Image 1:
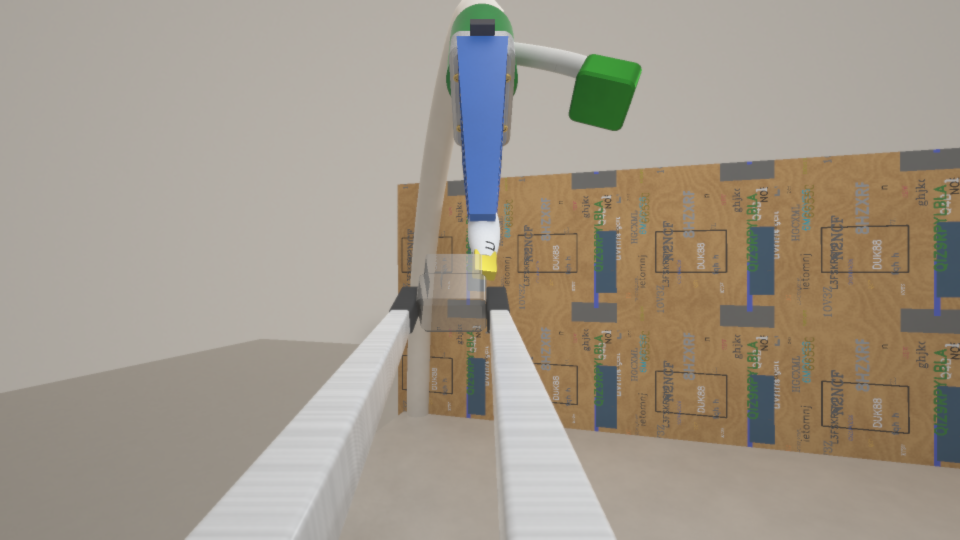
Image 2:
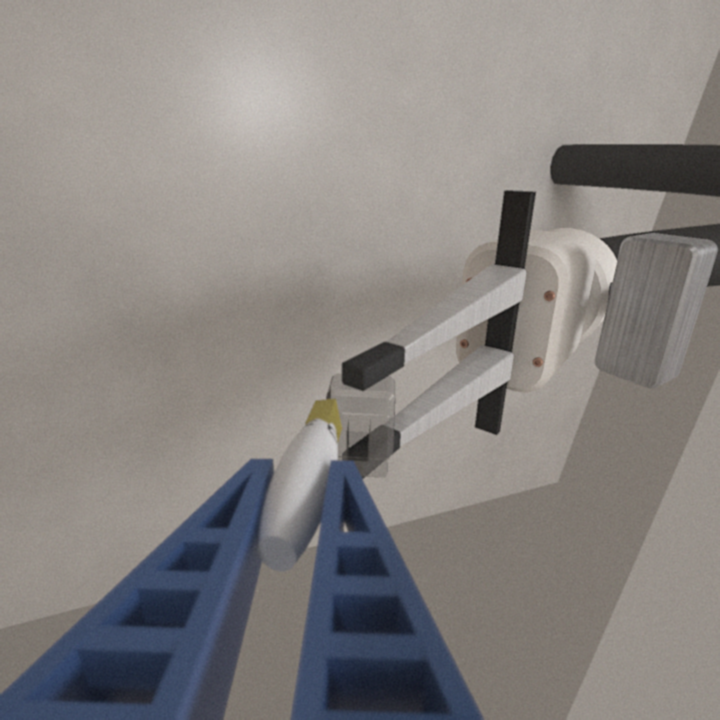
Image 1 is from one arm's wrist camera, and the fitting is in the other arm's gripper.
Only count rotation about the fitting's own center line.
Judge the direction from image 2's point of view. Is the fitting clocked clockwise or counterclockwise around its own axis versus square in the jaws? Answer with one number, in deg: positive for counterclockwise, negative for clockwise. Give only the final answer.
10

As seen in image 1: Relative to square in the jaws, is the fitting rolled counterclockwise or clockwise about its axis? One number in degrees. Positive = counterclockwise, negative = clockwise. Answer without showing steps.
-10

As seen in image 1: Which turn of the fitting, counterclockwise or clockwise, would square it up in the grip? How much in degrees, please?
Counterclockwise, 10°

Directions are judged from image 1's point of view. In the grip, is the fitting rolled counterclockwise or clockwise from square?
Clockwise
